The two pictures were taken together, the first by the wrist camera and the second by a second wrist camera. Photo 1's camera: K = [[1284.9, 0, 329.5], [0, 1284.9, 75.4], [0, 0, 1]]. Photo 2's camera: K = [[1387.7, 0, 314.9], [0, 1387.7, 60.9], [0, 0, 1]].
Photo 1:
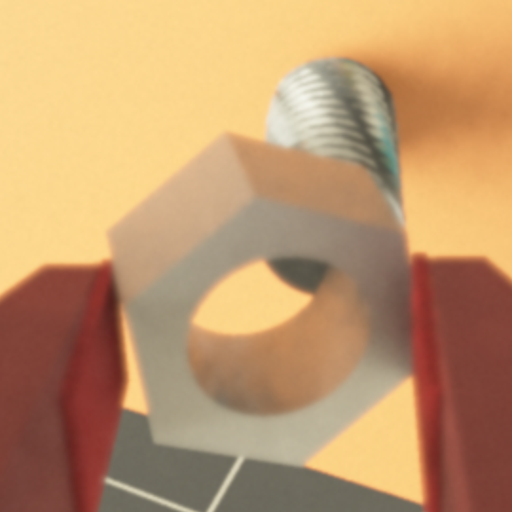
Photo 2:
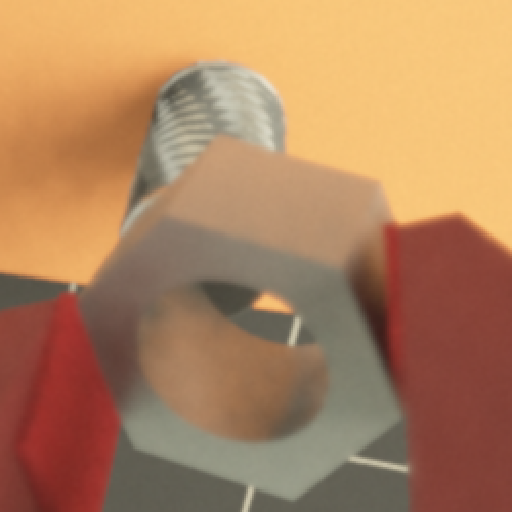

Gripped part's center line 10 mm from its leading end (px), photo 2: (244, 337)
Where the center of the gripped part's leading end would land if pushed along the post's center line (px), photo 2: (280, 243)
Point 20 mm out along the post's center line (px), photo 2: (177, 385)
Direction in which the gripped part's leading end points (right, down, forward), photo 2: [0.27, -0.44, 0.86]
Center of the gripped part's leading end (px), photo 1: (248, 261)

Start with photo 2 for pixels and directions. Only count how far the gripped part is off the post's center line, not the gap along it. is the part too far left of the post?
no

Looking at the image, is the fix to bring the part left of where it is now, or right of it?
The fix is to bring it left.
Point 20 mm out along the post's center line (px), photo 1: (329, 353)
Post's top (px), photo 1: (330, 237)
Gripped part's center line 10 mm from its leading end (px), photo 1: (271, 316)
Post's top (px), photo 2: (197, 258)
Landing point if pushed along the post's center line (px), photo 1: (251, 235)

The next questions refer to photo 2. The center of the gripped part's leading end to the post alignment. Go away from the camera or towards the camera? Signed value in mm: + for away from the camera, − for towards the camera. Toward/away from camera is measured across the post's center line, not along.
+2.6
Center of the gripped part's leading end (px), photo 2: (279, 271)
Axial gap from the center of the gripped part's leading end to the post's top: 5.0 mm

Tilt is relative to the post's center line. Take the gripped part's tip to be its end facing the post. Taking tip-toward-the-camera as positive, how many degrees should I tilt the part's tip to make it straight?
-6 degrees

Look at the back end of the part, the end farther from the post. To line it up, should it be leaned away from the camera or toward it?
Toward it

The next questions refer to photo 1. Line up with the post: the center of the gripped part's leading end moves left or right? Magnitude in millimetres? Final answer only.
Right, 8.1 mm

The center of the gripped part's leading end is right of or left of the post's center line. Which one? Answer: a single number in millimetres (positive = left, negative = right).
+8.1
